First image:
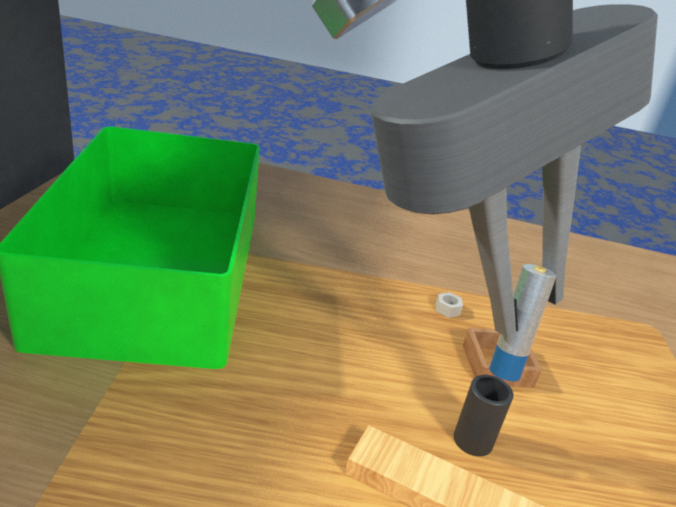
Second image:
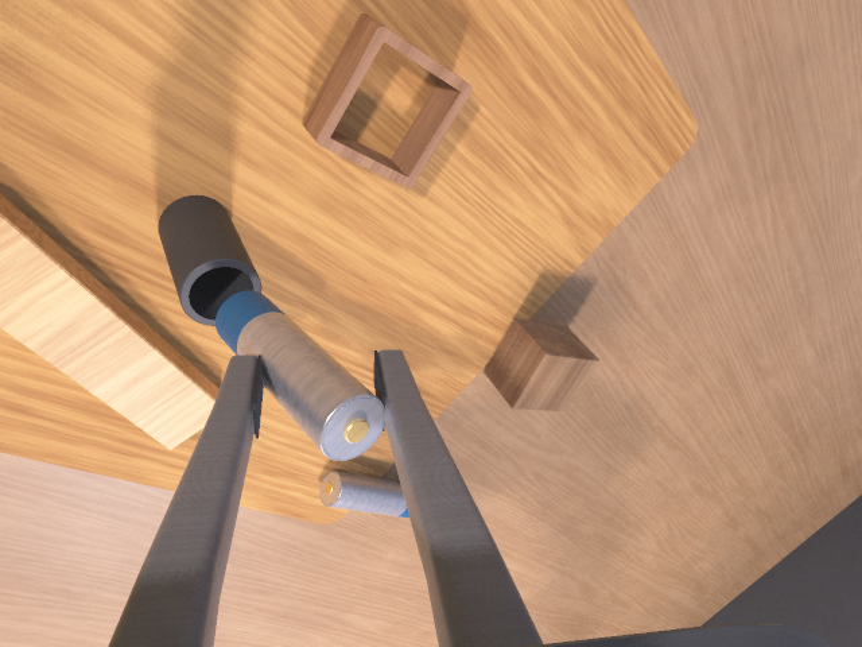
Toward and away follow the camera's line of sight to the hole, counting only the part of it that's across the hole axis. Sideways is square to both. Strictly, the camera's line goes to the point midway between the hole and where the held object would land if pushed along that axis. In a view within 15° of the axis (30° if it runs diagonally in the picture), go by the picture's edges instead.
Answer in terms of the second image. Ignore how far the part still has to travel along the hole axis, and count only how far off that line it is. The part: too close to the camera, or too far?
Too far

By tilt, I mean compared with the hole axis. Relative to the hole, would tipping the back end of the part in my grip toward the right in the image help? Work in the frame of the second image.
No

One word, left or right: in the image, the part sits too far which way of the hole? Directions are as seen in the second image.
right

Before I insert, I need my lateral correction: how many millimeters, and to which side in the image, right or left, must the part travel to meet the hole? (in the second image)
3.5 mm, left

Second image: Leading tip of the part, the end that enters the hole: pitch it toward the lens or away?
Toward the lens

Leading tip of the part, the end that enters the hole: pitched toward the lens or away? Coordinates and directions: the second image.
Away
